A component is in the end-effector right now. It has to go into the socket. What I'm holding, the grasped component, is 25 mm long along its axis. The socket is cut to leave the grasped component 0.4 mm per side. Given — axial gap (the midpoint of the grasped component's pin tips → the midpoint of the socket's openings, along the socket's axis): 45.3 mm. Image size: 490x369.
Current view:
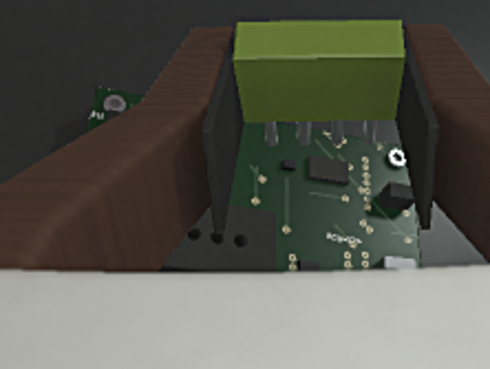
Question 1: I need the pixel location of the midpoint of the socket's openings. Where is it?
[205, 235]

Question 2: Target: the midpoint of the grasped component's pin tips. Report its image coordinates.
[320, 140]

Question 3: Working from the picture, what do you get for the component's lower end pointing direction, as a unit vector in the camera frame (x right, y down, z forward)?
[-0.08, 0.51, 0.86]

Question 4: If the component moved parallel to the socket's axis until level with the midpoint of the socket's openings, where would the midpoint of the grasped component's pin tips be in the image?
[245, 246]

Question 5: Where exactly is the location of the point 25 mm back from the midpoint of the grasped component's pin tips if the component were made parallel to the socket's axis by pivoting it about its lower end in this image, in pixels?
[389, 43]

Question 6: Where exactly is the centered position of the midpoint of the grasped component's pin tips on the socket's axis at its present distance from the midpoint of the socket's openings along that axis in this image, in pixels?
[266, 123]

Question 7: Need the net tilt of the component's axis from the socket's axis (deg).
21 degrees
